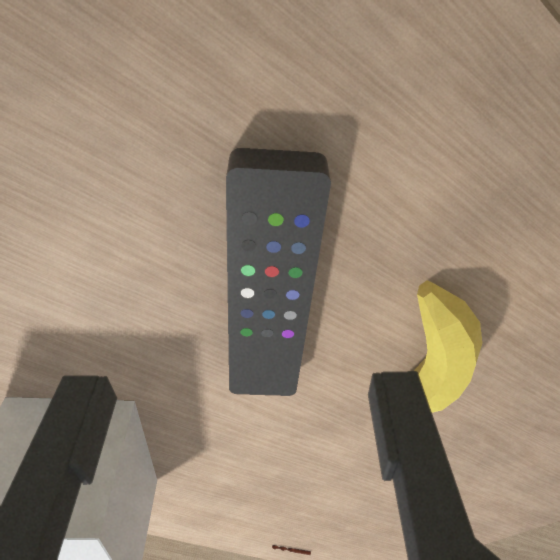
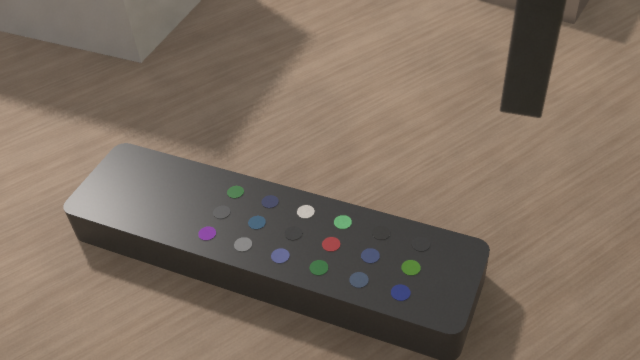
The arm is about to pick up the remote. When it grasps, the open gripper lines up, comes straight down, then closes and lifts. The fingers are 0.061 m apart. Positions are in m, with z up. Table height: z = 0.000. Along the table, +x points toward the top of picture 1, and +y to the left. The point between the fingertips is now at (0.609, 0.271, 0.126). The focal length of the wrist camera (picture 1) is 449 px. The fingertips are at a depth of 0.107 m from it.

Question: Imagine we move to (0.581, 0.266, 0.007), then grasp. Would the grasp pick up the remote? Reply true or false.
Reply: true

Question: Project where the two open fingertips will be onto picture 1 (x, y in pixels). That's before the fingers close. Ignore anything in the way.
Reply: (206, 205) and (335, 203)
